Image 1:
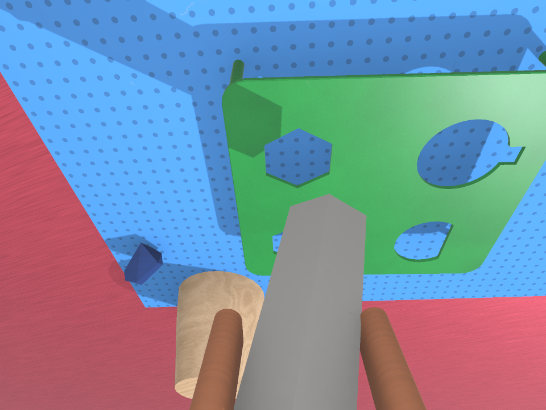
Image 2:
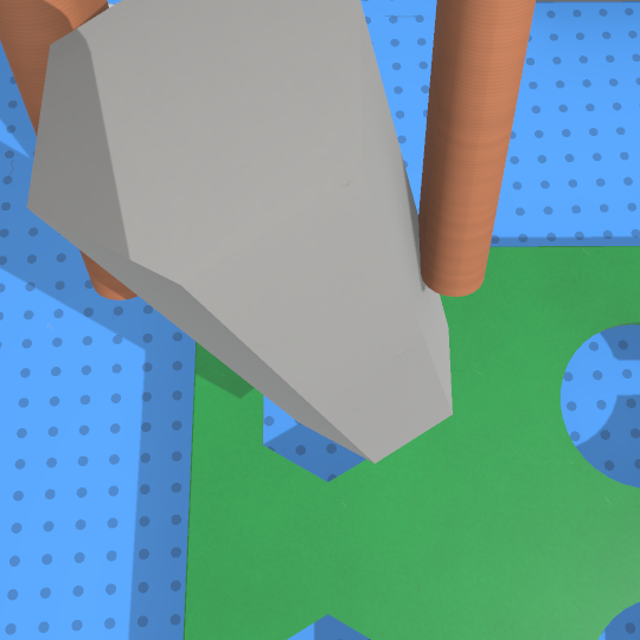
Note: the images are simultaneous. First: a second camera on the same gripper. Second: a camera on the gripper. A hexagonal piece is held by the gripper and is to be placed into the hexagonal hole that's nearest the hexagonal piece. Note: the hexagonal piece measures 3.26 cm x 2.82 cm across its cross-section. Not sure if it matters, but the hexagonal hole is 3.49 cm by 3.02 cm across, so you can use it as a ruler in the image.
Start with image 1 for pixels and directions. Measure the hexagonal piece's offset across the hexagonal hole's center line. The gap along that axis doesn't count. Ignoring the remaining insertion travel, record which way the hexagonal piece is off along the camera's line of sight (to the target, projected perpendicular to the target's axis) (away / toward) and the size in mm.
Away, 1.7 mm
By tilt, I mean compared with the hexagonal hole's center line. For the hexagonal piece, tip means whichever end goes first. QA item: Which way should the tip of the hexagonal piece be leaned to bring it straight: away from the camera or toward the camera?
The tip should be leaned 5° toward the camera.
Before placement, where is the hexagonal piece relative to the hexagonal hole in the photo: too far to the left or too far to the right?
It's too far to the right.
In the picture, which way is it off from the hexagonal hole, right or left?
right
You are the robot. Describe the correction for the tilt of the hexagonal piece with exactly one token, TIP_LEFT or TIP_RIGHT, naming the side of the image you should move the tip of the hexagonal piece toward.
TIP_LEFT
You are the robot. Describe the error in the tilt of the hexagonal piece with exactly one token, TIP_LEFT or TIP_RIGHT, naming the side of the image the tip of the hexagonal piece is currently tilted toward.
TIP_RIGHT
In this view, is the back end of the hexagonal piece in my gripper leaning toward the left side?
Yes
